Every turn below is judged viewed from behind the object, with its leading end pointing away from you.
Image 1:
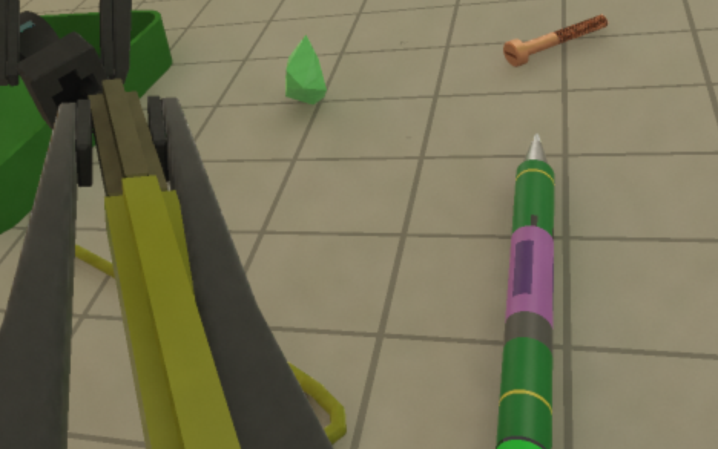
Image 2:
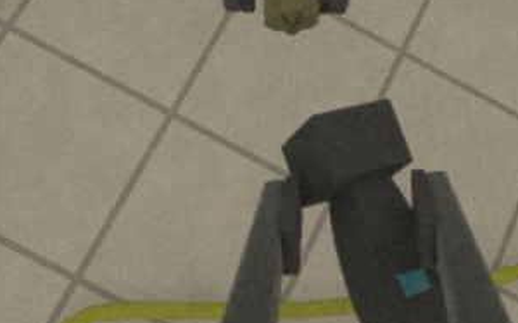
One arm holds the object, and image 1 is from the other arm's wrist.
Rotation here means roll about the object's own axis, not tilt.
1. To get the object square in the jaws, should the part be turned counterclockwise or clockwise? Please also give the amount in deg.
Counterclockwise, 25°

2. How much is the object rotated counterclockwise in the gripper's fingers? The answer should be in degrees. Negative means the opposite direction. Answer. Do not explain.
-25
